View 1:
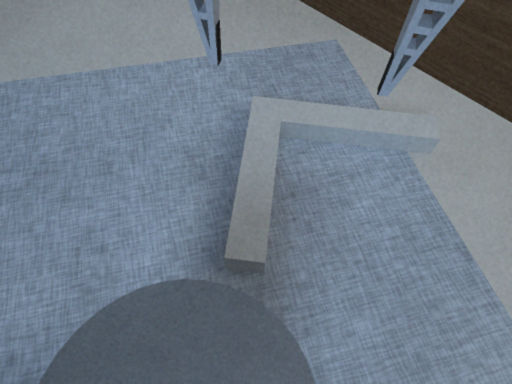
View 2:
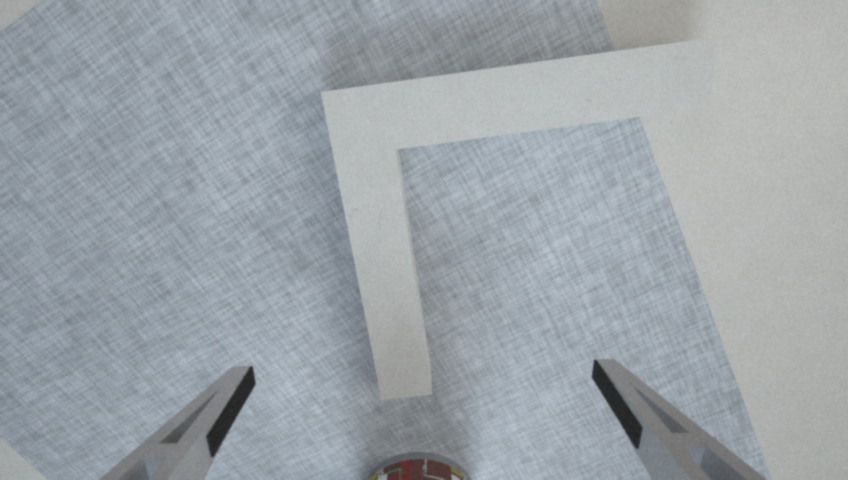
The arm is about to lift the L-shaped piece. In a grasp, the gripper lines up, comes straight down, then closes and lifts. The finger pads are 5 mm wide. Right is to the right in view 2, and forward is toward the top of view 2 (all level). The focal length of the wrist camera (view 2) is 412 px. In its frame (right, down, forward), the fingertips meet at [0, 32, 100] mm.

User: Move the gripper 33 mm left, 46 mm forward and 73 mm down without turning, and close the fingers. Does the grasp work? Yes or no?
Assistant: No

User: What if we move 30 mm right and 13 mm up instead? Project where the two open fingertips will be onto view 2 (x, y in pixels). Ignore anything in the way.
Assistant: [374, 413] and [759, 405]

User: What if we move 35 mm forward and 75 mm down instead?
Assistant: [316, 175] and [527, 172]
